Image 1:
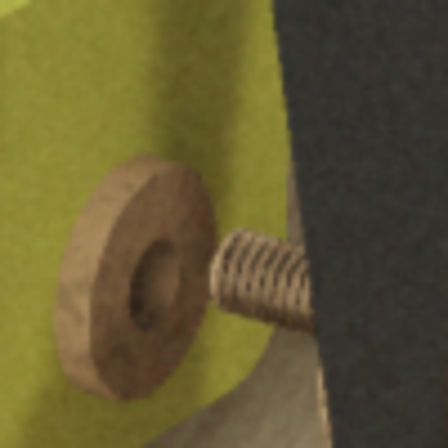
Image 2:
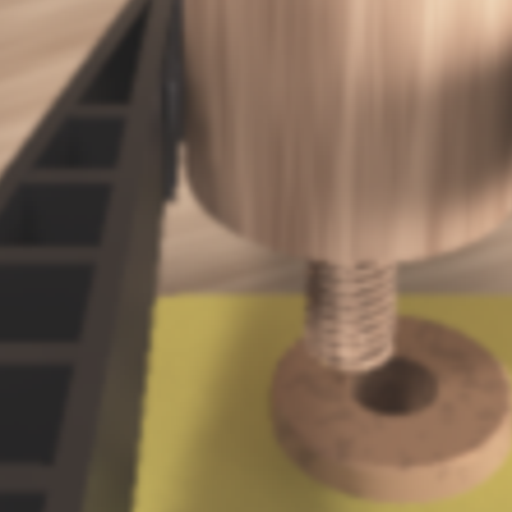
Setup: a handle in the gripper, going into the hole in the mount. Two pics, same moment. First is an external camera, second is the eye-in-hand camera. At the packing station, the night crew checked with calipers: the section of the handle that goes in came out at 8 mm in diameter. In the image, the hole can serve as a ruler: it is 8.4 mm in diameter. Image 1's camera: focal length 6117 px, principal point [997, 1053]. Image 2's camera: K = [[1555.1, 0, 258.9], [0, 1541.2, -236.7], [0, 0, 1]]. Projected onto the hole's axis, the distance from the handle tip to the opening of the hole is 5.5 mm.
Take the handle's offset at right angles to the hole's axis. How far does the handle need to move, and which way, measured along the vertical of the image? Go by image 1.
3.2 mm toward the bottom
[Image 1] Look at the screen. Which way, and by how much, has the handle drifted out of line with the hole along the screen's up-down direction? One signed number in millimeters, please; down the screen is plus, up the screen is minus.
-3.2 mm
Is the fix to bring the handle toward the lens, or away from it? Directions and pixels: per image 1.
Toward the lens, 2.9 mm.
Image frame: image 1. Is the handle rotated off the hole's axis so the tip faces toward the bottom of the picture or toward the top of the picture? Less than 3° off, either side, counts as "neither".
neither
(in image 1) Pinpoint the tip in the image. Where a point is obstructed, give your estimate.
[232, 269]
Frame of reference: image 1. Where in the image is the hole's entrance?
[154, 284]
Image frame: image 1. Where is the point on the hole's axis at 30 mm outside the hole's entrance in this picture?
[445, 369]
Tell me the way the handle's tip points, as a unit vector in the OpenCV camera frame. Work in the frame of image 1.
[-0.90, -0.29, 0.34]
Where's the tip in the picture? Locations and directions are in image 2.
[348, 343]
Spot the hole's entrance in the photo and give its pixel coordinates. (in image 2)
[392, 385]
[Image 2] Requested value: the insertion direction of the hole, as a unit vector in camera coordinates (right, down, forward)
[0.00, 0.96, 0.27]
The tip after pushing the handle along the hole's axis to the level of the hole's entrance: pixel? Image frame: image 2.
[347, 396]
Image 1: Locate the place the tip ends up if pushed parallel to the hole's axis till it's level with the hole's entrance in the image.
[179, 254]
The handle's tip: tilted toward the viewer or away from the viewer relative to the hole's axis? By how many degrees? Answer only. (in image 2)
0°
